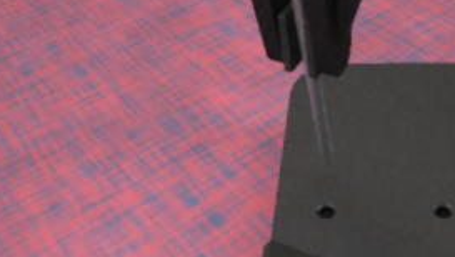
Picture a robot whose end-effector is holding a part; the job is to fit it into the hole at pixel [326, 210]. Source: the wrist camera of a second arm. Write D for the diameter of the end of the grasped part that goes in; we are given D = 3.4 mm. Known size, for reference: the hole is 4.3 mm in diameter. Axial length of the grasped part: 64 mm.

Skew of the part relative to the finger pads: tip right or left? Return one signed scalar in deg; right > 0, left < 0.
5

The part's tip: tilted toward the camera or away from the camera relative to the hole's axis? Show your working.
If it were straight, the part would be seen about 44° from end-on
It's seen about 46° from end-on
Its rear end leans 46 - 44 = 2° away from the camera, so its tip points toward the camera
So: toward

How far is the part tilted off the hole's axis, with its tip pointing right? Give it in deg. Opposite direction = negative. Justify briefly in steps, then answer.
Tip at [329, 167]
50 mm back along its center line: [300, 6]
If it were straight, that would be at [317, 9]
The difference has a component of 16.5 px left
At about 4.51 px/mm, that's 16.5 / 4.51 = 3.7 mm
Its rear end leans asin(3.7 / 50) = 4° that way, so its tip points right
So: 4

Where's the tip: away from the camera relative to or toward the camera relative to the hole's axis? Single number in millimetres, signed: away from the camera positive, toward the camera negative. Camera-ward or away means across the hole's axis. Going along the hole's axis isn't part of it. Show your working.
Tip at [329, 167], hole at [326, 210]
Gap along the axis ≈ 1.2 mm
Pushed straight in, it lands at [329, 170]
Its miss has a component of 40.2 px away from the camera
Scale that way ≈ 2.69 px/mm
Offset = 40.2 / 2.69 = 14.9 mm
So: 14.9

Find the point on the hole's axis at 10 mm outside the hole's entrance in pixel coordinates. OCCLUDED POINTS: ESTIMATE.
[324, 185]

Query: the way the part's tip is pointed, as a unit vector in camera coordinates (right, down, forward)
[0.09, 0.68, 0.73]

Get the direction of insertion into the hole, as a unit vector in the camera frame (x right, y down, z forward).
[0.01, 0.65, 0.76]
